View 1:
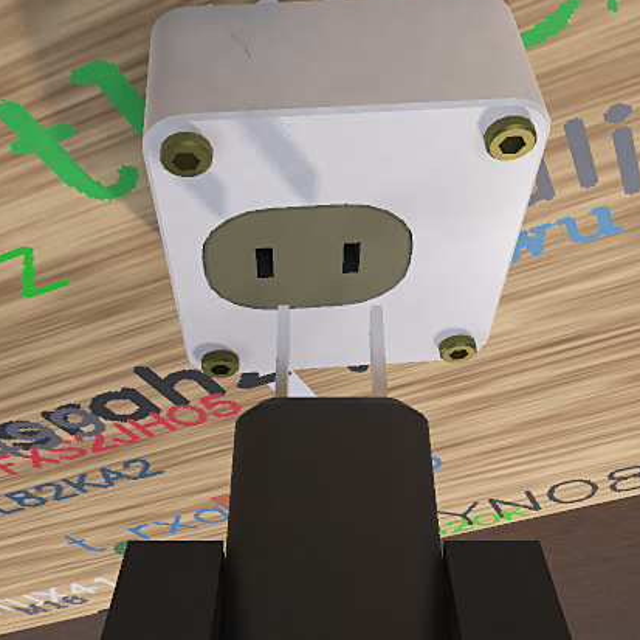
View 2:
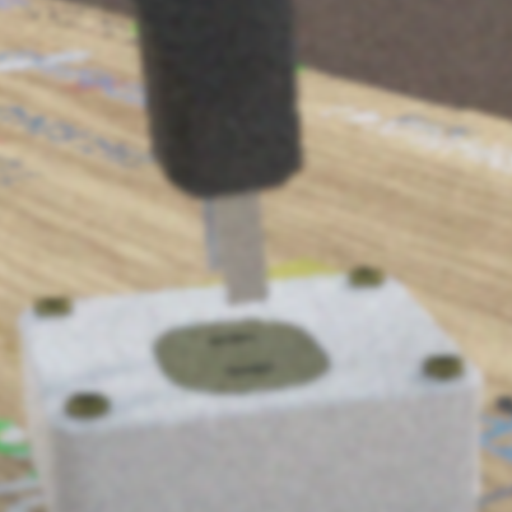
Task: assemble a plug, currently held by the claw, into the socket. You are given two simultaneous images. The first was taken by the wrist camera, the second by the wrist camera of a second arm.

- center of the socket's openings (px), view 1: (308,260)
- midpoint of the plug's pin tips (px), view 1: (329,317)
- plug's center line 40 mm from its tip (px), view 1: (333,616)
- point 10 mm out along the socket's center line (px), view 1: (313,318)
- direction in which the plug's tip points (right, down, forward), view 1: [0.00, -0.72, 0.69]
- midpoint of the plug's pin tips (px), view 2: (237,286)
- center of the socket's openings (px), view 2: (239,354)
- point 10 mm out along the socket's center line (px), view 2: (237,289)
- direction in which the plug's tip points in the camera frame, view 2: [0.04, 0.87, 0.49]
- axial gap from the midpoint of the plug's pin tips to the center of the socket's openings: 9.7 mm
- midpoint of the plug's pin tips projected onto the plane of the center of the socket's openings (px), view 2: (239,348)
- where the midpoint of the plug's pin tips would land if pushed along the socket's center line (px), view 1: (324,261)
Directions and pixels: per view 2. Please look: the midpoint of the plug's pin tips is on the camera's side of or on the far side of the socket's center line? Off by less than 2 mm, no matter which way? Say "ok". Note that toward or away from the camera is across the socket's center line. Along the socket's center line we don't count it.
far side
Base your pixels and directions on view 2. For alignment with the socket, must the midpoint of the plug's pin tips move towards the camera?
yes
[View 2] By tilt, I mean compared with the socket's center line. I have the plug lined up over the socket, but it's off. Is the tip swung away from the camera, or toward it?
Away from the camera.
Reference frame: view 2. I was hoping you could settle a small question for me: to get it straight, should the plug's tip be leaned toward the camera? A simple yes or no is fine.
Yes
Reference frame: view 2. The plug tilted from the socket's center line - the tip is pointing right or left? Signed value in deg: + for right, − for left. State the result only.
3
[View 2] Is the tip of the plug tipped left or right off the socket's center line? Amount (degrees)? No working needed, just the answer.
right, 3 degrees
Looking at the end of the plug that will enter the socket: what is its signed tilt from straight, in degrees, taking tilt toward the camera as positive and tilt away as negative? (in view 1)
-4°
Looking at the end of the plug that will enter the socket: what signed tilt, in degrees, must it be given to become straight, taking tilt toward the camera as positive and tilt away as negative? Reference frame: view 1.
4°
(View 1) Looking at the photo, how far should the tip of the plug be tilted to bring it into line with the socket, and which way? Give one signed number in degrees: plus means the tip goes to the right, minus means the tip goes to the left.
-4°
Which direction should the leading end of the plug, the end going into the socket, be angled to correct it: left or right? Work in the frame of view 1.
left
